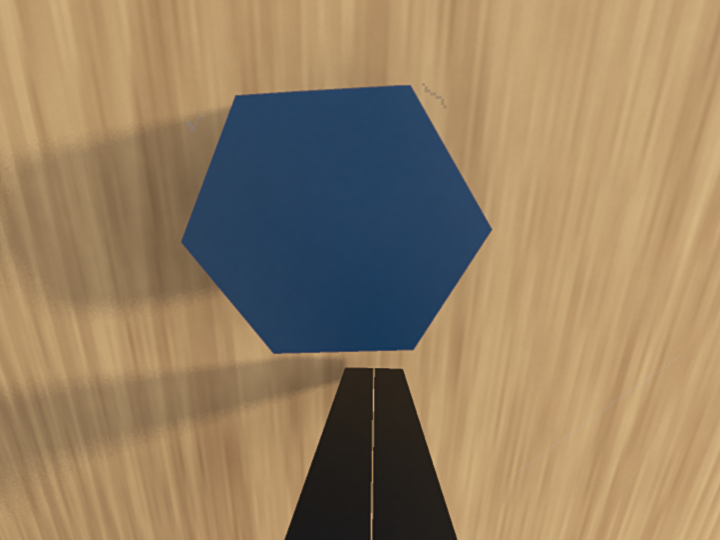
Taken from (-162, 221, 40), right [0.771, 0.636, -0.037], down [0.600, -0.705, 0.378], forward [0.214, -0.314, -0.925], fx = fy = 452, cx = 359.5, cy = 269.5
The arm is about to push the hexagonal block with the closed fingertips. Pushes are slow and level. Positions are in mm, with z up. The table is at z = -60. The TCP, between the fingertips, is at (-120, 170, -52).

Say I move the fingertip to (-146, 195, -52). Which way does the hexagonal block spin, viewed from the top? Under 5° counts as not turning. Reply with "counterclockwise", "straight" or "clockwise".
straight

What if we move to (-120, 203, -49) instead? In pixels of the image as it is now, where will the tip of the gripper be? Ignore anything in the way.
(471, 289)
